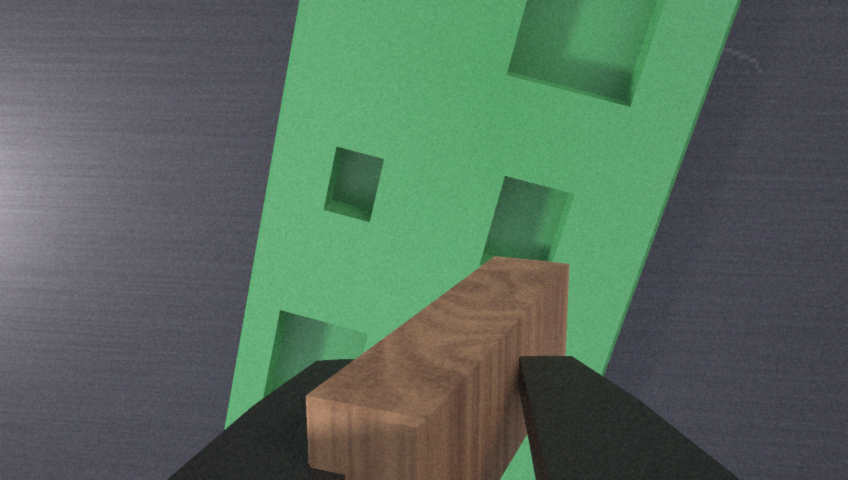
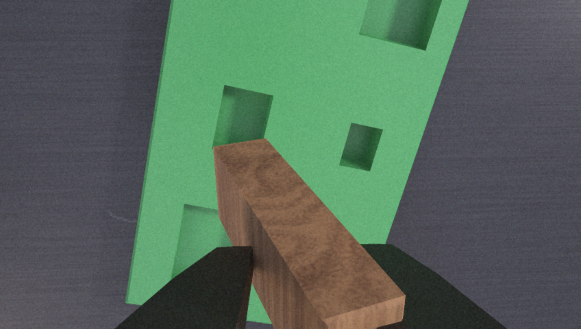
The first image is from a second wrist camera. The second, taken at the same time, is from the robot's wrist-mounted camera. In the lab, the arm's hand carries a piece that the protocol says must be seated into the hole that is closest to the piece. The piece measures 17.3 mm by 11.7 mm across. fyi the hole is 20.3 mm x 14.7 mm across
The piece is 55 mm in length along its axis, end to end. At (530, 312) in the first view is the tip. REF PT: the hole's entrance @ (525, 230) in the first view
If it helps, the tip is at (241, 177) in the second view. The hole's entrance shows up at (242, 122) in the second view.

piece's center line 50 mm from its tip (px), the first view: (390, 470)
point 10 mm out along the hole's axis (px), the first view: (526, 245)
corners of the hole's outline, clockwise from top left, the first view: (504, 175), (574, 194), (546, 283), (479, 265)
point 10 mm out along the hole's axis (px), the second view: (241, 133)
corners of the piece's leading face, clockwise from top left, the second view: (215, 147), (262, 140), (264, 203), (220, 212)
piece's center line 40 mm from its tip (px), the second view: (314, 288)
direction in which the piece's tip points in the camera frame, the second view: [-0.37, -0.41, 0.84]
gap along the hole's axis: 42.6 mm
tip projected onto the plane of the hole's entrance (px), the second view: (242, 122)
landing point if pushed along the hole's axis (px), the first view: (525, 230)
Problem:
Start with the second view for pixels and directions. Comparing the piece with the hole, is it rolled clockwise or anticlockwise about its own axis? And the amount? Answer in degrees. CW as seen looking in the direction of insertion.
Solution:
anticlockwise, 15.1°
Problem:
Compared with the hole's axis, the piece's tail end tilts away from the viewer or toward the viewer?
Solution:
away
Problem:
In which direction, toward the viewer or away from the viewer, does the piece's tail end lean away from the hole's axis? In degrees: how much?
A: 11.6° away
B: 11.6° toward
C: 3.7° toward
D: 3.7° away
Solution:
D
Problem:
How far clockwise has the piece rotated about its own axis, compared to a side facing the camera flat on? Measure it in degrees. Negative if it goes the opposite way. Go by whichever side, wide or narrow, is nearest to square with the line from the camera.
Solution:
+26.4
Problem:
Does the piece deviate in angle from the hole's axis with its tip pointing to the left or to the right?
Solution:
left
